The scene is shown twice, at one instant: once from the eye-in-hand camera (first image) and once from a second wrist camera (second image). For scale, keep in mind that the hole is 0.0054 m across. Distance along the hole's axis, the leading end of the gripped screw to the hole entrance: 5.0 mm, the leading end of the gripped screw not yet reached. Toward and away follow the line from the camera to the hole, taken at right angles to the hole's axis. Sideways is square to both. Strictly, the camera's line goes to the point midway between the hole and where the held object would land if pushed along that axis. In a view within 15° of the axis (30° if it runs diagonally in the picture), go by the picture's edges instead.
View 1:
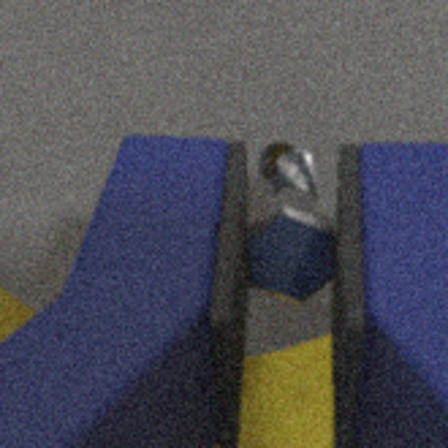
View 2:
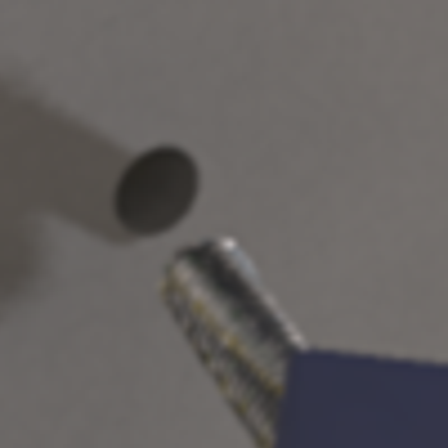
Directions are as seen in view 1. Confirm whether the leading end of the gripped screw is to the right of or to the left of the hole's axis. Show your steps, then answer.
Leading end at (295, 169), hole at (279, 163)
Gap along the axis ≈ 5.0 mm
Pushed straight in, it lands at (301, 167)
Its miss has a component of 22.1 px to the right
Scale that way ≈ 7.96 px/mm
Offset = 22.1 / 7.96 = 2.8 mm
Answer: Right
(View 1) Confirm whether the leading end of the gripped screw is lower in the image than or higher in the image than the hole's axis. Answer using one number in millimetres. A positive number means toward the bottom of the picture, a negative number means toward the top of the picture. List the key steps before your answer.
Leading end at (295, 169), hole at (279, 163)
Gap along the axis ≈ 5.0 mm
Pushed straight in, it lands at (301, 167)
Its miss has a component of 3.6 px toward the bottom of the picture
Scale that way ≈ 7.99 px/mm
Offset = 3.6 / 7.99 = 0.5 mm
Answer: 0.5
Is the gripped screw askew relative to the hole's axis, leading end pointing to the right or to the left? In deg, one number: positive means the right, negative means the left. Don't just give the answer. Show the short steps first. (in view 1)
Leading end at (295, 169)
30 mm back along its center line: (292, 235)
If it were straight, that would be at (245, 180)
The difference has a component of 45.3 px to the right
At about 10.79 px/mm, that's 45.3 / 10.79 = 4.2 mm
Its tail end leans asin(4.2 / 30) = 8° that way, so its leading end points to the left
Answer: -8
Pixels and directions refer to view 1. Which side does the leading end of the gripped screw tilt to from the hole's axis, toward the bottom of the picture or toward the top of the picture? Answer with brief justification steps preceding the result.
Leading end at (295, 169)
30 mm back along its center line: (292, 235)
If it were straight, that would be at (245, 180)
The difference has a component of 55.1 px toward the bottom of the picture
At about 10.81 px/mm, that's 55.1 / 10.81 = 5.1 mm
Its tail end leans asin(5.1 / 30) = 10° that way, so its leading end points toward the top of the picture
Answer: Up
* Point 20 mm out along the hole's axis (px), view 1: (248, 169)
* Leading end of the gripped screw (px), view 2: (199, 273)
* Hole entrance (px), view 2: (157, 191)
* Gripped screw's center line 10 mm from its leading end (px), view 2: (272, 382)
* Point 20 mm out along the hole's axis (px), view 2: (365, 340)
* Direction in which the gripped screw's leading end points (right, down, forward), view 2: [-0.47, -0.47, 0.74]
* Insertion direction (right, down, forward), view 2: [-0.62, -0.31, 0.72]
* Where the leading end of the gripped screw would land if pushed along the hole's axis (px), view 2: (152, 238)
